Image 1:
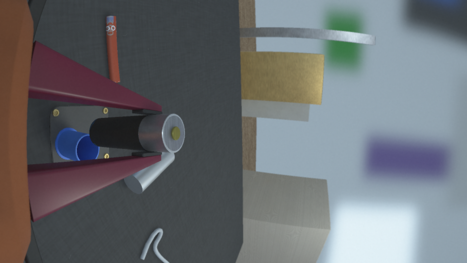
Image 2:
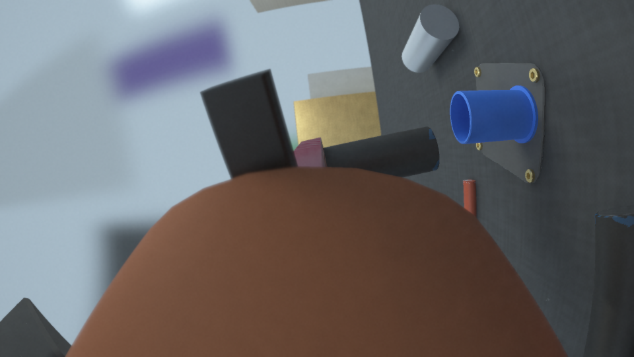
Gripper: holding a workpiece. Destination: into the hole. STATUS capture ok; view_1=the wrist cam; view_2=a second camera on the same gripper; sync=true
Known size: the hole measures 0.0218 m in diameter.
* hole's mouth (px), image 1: (88, 149)
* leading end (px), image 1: (100, 132)
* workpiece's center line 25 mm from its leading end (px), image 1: (120, 132)
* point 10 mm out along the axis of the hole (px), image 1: (94, 151)
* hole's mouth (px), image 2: (459, 117)
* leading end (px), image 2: (431, 148)
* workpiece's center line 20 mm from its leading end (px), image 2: (391, 156)
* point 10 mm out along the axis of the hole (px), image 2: (439, 119)
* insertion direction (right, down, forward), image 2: [0.99, -0.11, -0.11]
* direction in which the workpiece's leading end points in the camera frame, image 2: [0.97, -0.20, -0.11]
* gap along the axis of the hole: 13 mm
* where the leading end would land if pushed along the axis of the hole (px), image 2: (456, 145)
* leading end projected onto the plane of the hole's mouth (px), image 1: (91, 130)
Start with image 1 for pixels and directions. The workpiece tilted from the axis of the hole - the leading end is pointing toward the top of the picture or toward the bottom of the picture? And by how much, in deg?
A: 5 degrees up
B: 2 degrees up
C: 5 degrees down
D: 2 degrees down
C
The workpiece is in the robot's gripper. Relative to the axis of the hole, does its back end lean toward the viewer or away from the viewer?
toward
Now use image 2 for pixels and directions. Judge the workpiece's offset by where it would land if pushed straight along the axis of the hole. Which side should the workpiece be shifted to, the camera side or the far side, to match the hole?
The camera side, 7 mm.
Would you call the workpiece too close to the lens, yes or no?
No
